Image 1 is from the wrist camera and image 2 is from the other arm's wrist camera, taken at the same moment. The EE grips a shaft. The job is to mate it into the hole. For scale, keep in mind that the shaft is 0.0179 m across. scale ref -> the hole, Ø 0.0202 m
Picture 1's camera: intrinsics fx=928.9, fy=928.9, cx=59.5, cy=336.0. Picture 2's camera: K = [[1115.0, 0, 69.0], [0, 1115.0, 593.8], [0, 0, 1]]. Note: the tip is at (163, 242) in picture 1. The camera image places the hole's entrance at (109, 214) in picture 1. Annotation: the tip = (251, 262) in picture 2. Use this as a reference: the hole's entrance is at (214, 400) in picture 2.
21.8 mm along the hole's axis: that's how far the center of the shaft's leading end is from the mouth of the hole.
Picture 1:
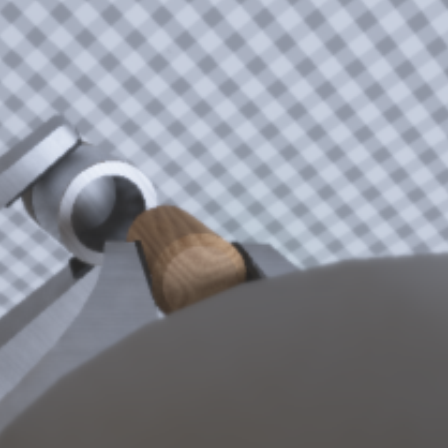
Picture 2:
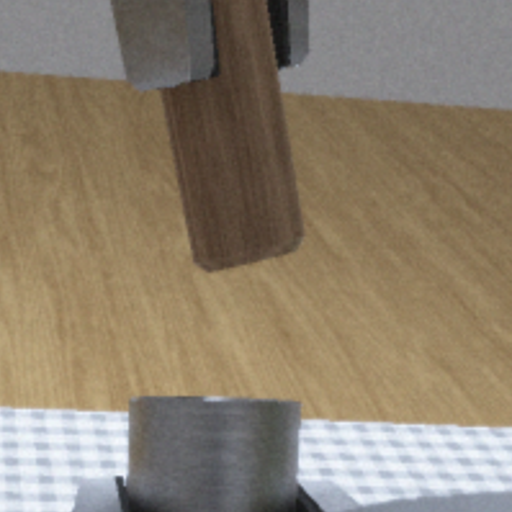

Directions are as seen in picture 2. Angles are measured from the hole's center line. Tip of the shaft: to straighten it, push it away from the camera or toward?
Toward

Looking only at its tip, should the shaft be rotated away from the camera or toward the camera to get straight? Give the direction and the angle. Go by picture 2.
Toward the camera, 9°

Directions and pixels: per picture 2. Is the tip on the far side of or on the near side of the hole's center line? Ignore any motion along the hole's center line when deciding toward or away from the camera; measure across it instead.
Far side

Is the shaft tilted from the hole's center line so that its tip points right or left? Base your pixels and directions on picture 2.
Right

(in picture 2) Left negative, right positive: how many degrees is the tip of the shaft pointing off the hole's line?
13°

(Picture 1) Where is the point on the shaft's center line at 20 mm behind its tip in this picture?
(176, 257)

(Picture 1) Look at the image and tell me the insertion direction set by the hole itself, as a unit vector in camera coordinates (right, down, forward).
[-0.30, -0.34, 0.89]

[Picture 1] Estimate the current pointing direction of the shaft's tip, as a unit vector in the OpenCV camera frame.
[-0.03, -0.25, 0.97]

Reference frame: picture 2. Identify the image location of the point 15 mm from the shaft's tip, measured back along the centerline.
(233, 164)

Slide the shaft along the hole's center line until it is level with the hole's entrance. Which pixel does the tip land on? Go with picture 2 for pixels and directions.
(244, 401)

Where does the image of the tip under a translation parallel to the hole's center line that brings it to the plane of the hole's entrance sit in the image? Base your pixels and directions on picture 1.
(129, 220)
